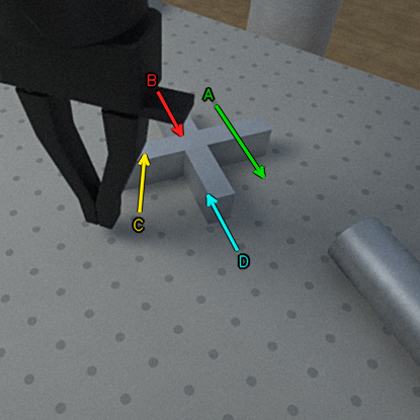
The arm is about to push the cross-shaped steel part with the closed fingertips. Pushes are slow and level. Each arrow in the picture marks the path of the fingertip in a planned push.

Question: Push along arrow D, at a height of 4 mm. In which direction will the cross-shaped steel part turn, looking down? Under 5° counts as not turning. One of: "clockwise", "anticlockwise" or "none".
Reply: none
